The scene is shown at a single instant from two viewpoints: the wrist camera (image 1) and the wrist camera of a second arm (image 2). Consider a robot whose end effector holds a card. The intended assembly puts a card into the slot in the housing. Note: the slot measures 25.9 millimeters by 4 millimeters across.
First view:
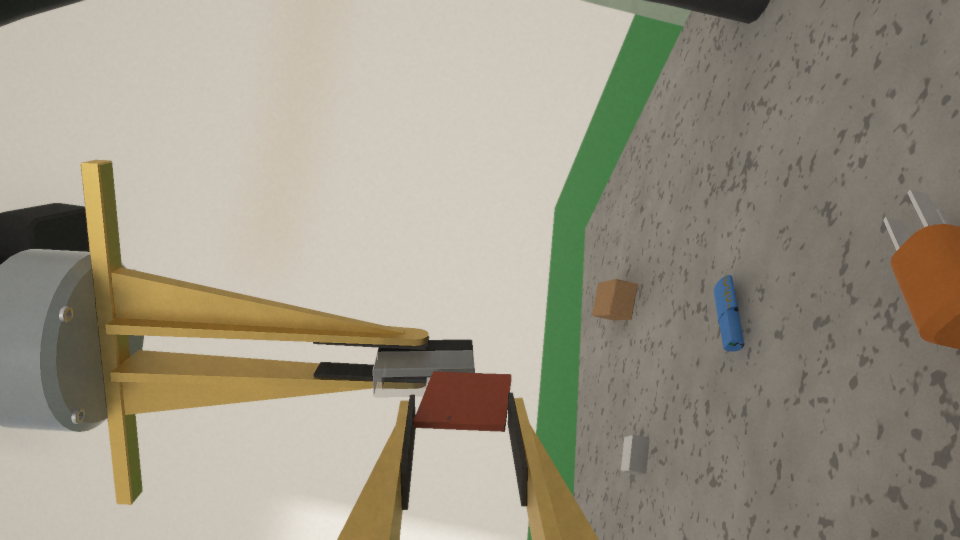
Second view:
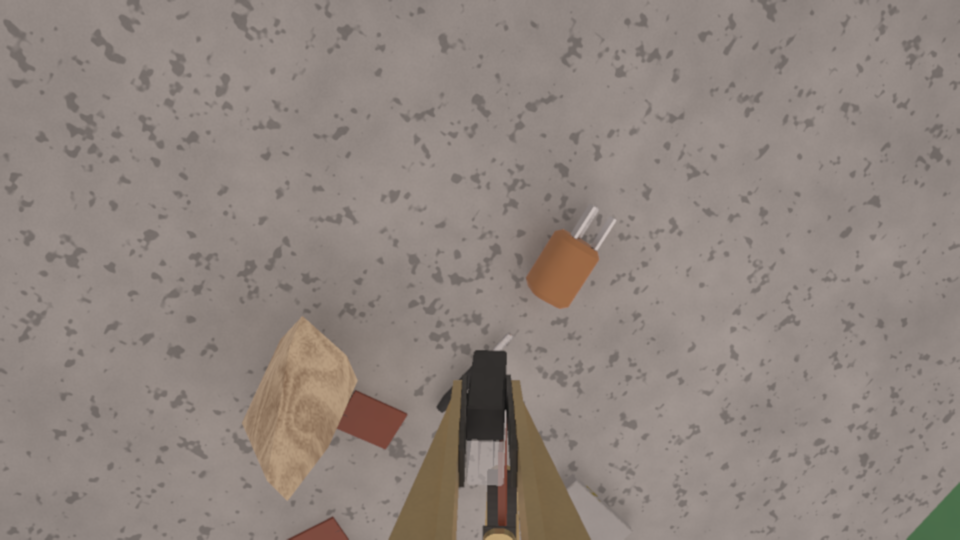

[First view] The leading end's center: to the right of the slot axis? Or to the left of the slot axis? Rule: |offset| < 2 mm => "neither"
Right

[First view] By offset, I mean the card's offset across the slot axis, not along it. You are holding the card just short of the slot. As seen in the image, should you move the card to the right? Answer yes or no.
No

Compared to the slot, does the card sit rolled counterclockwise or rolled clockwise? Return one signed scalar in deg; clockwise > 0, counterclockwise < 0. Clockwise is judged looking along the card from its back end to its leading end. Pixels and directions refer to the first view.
0

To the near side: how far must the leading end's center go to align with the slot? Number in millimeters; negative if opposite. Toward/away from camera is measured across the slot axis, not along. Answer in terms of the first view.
-4.3

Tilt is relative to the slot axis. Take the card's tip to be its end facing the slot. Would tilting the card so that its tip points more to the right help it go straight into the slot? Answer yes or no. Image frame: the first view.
no
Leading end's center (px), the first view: (472, 375)
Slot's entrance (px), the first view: (424, 382)
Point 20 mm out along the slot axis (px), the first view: (421, 413)
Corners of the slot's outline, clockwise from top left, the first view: (382, 377), (465, 376), (465, 387), (382, 389)
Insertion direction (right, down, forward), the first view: [-0.04, -0.28, 0.96]
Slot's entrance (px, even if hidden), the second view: (487, 450)
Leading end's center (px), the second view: (502, 433)
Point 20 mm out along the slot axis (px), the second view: (487, 507)
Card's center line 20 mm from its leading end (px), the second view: (502, 491)
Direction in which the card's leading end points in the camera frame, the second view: [-0.01, -0.98, -0.21]
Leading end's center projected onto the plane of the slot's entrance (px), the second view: (503, 421)
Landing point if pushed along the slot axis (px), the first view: (471, 370)

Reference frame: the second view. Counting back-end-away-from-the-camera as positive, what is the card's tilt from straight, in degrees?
-8 degrees

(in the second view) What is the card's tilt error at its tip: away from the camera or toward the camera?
The tip is off by 8° away from the camera.

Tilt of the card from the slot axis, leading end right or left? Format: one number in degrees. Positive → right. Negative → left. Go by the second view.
0

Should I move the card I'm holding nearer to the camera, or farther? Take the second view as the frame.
I should move it nearer.

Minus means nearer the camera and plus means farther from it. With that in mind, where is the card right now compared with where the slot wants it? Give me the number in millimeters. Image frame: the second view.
+14.7 mm
